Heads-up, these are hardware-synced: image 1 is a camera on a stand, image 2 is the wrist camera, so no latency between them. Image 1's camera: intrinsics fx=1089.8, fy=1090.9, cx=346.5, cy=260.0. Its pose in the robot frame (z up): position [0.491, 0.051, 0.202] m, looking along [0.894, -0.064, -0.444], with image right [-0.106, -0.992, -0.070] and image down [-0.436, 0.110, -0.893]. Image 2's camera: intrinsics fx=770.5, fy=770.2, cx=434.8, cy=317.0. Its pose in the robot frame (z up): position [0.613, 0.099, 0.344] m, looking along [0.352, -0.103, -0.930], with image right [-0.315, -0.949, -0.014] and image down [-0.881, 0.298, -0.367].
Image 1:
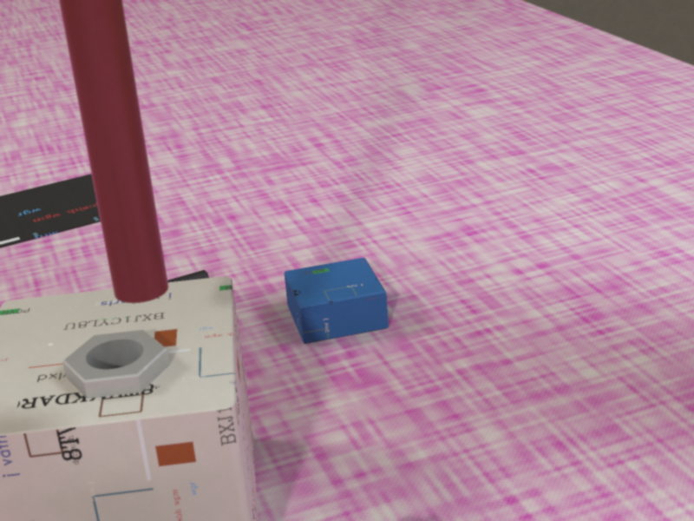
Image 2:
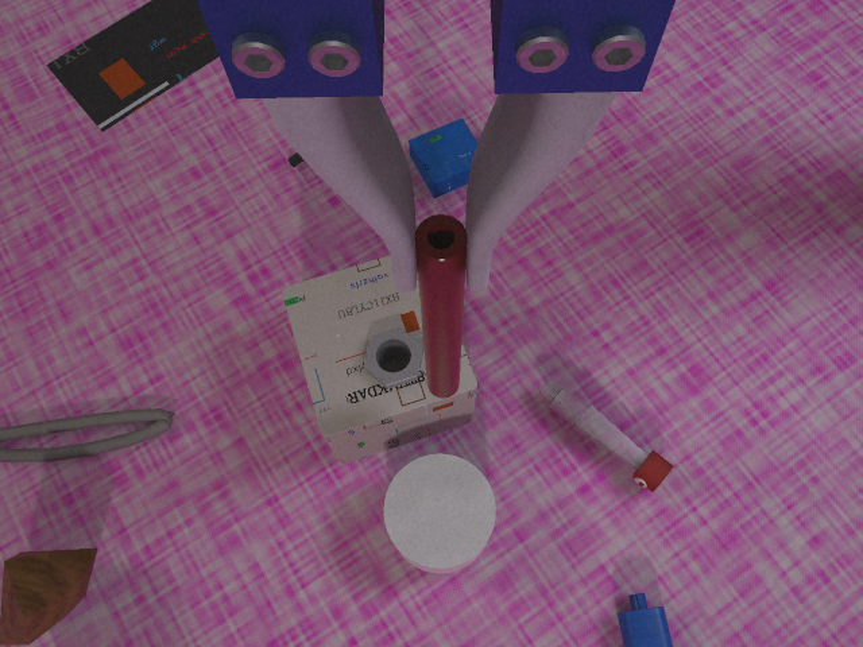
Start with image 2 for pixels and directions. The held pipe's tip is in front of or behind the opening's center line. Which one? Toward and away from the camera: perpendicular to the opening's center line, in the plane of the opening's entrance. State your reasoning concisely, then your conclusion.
Image 2: tip at [443, 382], opening at [393, 355]
Image 1: tip at [141, 290], opening at [114, 353]
Let g be the gap along the axis, d the offset away from image 2's camera, and s the offset to the right in image 2
s ≈ 15.7 mm
In image 2 it looks -11.6 mm out along the axis: 0.33 g + 0.94 d - 0.08 s = -11.6
In image 1 it looks 11.0 mm out along the axis: 0.87 g + 0.46 d - 0.18 s = 11.0
Solving: g = 26.7 mm, d = -20.4 mm
=> in front
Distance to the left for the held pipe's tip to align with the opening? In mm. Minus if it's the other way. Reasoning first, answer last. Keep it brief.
Tip at [443, 382], opening at [393, 355]
Gap along the axis ≈ 26.6 mm
Pushed straight in, it lands at [443, 404]
Its miss has a component of 44.0 px to the right
Scale that way ≈ 2.8 px/mm
Offset = 44.0 / 2.8 = 15.7 mm
=> +15.7
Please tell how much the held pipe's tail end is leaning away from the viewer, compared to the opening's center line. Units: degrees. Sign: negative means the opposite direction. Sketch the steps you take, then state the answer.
If it were straight, the held pipe would be seen about 17° from end-on
It's seen about 17° from end-on
Its tail end leans 17 - 17 = 0°
=> 0
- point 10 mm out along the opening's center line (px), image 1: [107, 314]
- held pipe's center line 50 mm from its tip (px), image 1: [96, 34]
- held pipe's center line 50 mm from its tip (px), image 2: [442, 327]
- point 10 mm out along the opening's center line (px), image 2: [391, 346]
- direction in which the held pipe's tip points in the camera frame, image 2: [0.01, 0.37, 0.93]
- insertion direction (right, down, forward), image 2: [0.01, 0.37, 0.93]
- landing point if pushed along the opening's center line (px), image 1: [161, 405]
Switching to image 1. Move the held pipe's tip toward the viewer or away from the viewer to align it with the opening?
away
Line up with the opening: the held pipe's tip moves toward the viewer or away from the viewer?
away
